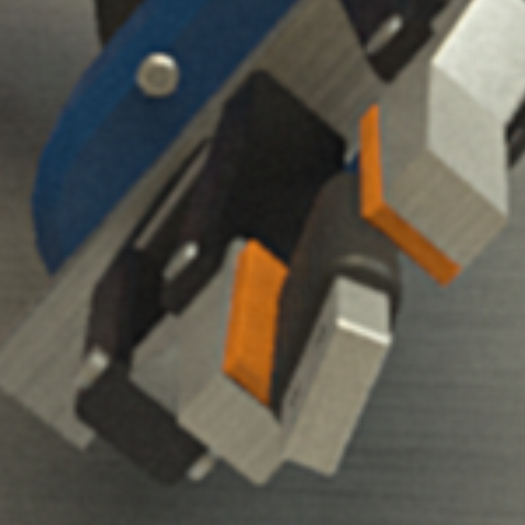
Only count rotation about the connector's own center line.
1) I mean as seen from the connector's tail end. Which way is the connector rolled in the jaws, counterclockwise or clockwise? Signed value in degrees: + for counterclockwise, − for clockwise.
-19
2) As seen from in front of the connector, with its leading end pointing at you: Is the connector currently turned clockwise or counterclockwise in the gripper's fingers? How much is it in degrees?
19 degrees counterclockwise
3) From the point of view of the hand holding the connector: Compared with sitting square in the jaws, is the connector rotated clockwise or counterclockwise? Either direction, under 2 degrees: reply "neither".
clockwise
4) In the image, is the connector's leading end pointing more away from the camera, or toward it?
toward
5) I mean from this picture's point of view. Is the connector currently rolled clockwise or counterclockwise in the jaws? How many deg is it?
19 degrees counterclockwise
